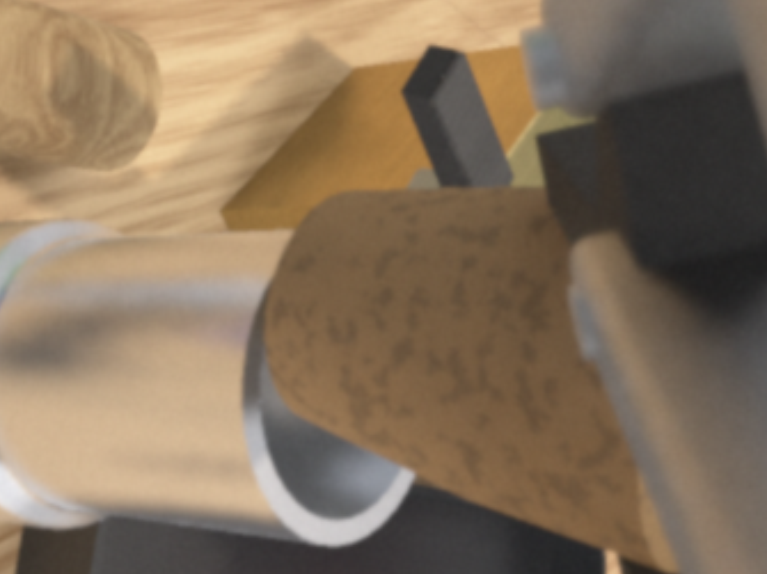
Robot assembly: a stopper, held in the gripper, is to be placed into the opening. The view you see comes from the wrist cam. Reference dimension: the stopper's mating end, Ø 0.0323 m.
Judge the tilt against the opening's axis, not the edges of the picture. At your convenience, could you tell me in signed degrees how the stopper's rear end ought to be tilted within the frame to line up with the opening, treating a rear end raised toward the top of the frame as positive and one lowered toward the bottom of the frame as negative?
+10°
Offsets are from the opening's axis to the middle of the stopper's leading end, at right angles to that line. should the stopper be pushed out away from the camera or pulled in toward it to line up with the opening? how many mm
pushed out away from the camera, 12 mm
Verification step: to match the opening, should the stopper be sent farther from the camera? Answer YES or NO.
YES
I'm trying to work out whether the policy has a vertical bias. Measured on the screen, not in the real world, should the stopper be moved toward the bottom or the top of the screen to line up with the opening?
Bottom
